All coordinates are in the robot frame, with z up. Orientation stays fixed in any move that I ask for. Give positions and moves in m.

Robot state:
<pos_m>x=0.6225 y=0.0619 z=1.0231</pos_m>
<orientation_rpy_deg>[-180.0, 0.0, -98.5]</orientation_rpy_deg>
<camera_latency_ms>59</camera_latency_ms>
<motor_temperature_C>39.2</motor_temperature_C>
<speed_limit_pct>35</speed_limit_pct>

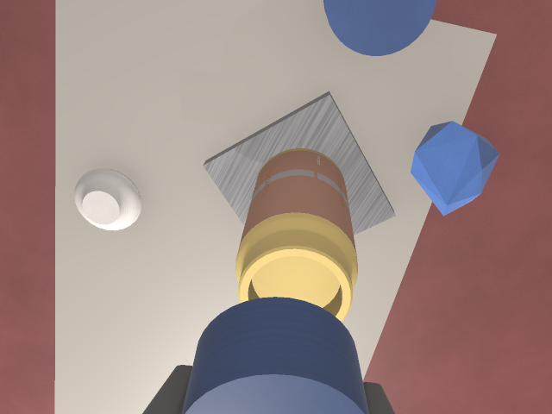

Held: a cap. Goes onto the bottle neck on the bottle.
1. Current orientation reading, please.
[-180.0, 0.0, -98.5]
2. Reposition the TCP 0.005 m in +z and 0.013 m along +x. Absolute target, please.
x=0.6355 y=0.0619 z=1.0281
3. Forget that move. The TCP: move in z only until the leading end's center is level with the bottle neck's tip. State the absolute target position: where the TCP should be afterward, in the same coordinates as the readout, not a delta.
x=0.6225 y=0.0619 z=0.9795
